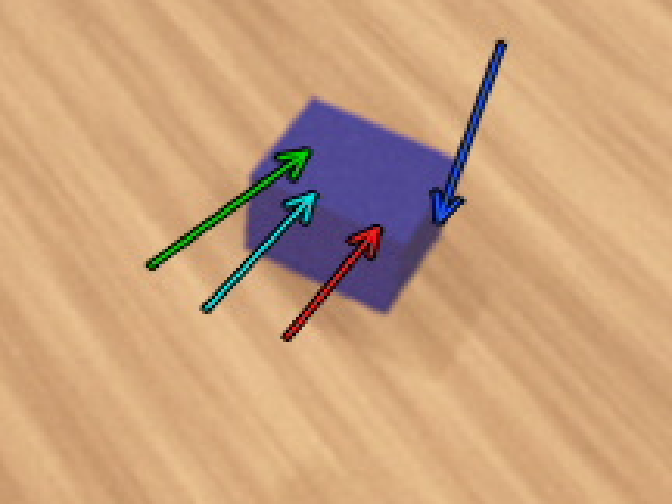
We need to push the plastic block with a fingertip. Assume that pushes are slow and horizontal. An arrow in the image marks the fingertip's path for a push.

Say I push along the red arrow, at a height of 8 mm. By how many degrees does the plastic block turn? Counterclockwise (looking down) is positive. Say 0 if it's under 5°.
23
